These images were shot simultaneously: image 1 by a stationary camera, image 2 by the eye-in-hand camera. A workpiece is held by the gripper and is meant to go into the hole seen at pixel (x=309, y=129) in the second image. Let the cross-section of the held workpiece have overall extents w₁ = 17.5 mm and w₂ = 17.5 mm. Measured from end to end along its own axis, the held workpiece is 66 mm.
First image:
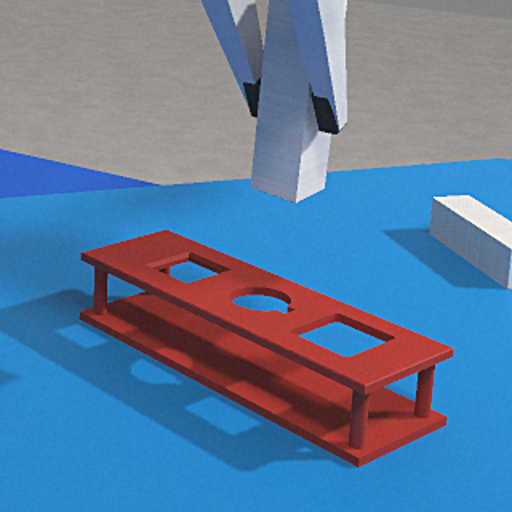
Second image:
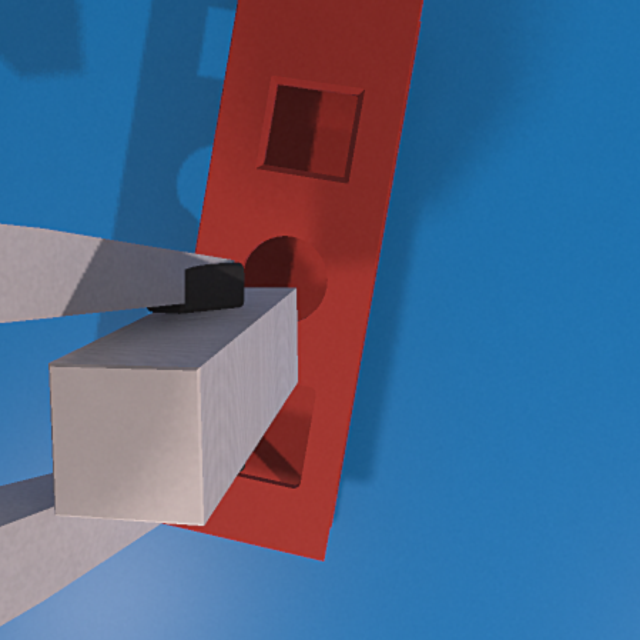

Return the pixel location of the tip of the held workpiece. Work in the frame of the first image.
[287, 188]

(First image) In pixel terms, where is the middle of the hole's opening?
[188, 267]

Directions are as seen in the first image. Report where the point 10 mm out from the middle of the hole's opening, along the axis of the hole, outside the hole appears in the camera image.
[189, 241]

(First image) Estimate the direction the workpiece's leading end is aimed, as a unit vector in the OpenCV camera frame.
[-0.04, 0.94, 0.34]

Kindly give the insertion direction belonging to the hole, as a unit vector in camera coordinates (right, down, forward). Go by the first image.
[-0.01, 0.97, 0.26]

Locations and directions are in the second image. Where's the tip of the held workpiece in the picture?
[251, 334]

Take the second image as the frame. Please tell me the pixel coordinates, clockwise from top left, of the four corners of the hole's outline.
[276, 82], [358, 94], [343, 176], [262, 163]

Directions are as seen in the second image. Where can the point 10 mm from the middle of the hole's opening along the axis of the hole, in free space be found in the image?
[305, 123]

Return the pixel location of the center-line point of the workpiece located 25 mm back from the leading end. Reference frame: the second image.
[217, 363]

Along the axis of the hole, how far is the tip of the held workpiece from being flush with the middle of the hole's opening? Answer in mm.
41.6 mm

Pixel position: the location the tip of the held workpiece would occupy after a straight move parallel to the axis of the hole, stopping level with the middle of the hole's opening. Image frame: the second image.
[280, 315]

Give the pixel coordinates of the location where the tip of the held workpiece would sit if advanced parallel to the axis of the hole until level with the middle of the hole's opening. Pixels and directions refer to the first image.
[280, 306]

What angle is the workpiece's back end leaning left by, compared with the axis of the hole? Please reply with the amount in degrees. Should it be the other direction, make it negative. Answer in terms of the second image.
2.5

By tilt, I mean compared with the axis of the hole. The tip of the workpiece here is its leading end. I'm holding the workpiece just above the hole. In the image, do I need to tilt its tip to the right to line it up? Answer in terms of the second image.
No

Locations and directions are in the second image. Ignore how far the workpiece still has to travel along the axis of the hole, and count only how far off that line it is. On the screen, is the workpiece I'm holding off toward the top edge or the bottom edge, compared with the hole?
bottom

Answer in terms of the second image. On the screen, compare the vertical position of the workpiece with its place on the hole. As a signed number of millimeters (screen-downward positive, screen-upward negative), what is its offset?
+43.7 mm

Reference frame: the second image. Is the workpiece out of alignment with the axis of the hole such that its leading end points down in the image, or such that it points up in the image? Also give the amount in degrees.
4.6 degrees up

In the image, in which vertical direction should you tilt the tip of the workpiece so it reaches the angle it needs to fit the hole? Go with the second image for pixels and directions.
Down

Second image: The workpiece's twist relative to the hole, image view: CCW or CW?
CCW

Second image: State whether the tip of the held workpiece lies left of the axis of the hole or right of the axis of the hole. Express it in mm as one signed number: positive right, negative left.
-6.8

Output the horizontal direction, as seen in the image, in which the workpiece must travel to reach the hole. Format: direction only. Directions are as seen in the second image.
right

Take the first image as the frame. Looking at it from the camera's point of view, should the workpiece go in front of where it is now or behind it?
behind
